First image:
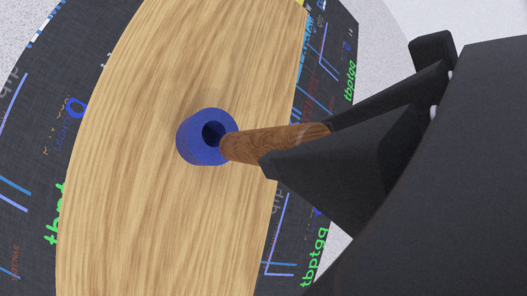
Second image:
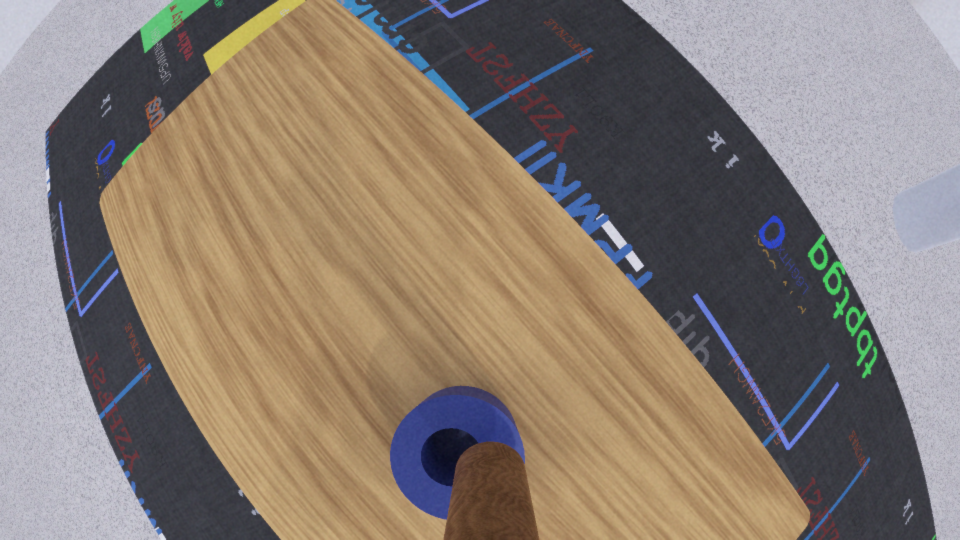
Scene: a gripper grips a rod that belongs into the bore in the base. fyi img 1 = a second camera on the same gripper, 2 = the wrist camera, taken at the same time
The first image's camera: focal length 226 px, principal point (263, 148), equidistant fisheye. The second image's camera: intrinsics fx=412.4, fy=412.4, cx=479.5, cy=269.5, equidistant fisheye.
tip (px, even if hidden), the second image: (490, 471)
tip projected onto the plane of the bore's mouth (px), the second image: (490, 457)
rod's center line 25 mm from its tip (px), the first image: (242, 146)
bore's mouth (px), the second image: (451, 457)
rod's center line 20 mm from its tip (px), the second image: (490, 496)
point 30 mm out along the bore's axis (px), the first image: (228, 129)
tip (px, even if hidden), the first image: (232, 146)
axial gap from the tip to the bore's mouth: 21 mm
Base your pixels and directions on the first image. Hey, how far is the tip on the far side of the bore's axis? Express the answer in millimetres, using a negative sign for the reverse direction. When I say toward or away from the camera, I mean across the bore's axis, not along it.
6
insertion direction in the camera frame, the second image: [0.02, 0.18, 0.98]
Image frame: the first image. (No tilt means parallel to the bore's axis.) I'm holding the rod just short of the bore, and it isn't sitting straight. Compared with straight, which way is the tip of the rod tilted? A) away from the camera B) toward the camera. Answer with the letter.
A
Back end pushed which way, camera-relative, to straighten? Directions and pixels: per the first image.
Away from the camera.
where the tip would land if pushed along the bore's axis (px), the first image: (222, 147)
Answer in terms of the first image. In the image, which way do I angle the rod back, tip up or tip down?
Tip down
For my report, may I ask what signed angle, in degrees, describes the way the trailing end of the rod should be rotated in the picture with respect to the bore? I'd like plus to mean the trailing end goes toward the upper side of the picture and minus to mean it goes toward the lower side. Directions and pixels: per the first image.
+3°
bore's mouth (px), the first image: (214, 133)
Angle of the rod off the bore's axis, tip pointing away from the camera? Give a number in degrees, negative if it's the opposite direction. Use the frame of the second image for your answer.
-9
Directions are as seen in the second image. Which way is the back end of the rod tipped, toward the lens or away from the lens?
Away from the lens
